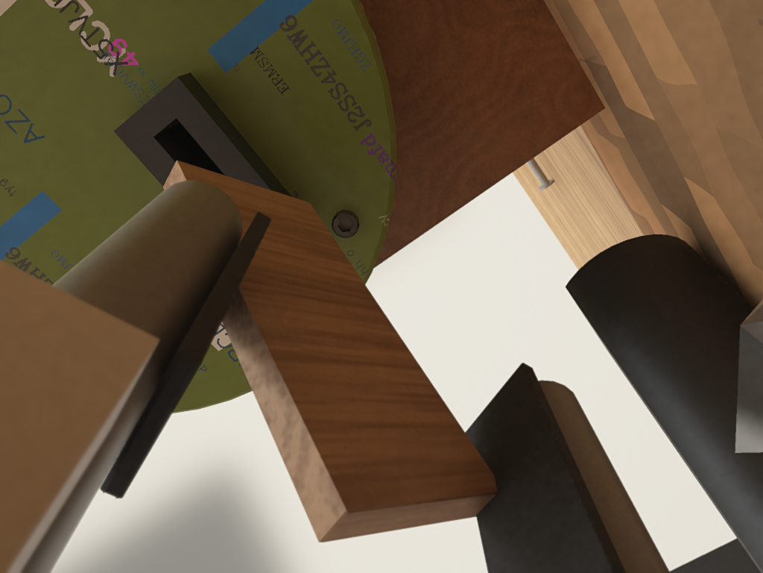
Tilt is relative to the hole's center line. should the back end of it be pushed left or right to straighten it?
left
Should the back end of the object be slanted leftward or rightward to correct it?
It should be slanted leftward.
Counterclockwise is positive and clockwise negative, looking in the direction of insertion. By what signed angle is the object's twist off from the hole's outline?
+22°
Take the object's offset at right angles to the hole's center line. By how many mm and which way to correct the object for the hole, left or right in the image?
6 mm left
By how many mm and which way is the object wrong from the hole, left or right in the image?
6 mm right
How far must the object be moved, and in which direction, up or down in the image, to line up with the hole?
1 mm down
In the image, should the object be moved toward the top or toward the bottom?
Bottom
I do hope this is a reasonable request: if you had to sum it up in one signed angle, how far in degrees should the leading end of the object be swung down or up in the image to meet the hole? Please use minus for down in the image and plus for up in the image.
-21°
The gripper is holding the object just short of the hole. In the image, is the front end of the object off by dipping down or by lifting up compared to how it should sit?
up
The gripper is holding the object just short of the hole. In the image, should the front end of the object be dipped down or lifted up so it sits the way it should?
down
